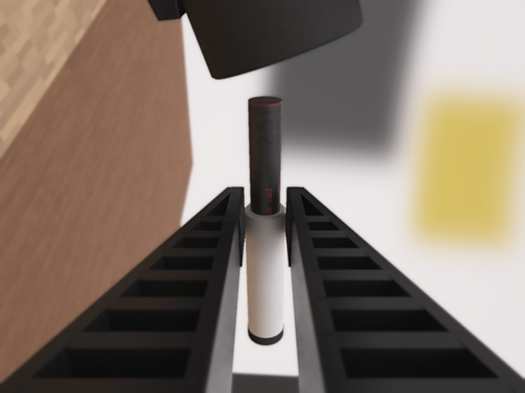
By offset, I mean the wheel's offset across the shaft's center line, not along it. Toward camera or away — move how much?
2.2 mm away from the camera.
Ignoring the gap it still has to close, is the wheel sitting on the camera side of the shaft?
Yes
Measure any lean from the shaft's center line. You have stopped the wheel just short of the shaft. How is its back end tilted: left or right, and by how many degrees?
Left, 19°
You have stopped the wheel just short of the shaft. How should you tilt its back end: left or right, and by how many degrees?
Right, 19°
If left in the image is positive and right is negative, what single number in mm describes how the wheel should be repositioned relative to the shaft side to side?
+5.4 mm
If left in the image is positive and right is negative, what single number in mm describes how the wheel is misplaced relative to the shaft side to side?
-5.4 mm
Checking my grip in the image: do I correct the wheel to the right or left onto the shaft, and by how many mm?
Left, 5.4 mm
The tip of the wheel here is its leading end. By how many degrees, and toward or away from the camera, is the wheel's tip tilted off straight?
3 degrees, toward the camera.
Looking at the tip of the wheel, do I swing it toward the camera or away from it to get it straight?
Away
